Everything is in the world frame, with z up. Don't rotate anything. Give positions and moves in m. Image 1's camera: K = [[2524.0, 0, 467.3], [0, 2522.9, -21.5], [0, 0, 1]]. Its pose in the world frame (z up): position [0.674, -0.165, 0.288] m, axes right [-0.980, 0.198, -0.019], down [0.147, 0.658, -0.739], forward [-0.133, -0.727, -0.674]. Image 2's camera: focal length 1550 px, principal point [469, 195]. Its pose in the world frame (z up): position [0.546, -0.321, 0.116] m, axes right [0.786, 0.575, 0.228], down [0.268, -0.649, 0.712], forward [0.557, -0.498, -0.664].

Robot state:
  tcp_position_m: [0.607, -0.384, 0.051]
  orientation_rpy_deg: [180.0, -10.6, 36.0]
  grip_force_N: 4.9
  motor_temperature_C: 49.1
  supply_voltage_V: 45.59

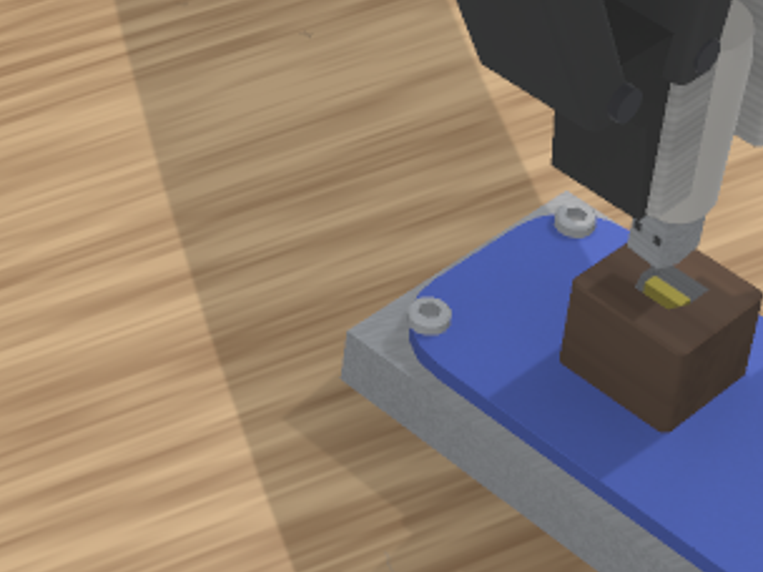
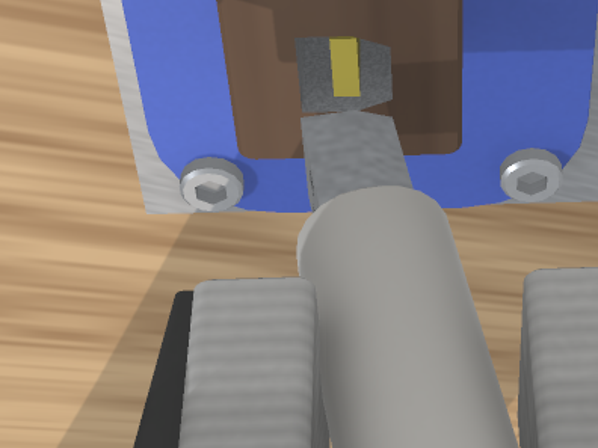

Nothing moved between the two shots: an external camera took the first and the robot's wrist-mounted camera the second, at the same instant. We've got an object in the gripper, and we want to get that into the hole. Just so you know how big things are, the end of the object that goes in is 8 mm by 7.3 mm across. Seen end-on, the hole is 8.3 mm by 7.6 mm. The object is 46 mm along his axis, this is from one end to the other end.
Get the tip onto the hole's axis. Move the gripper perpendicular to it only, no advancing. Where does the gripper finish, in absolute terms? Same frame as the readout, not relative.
[0.605, -0.382, 0.051]
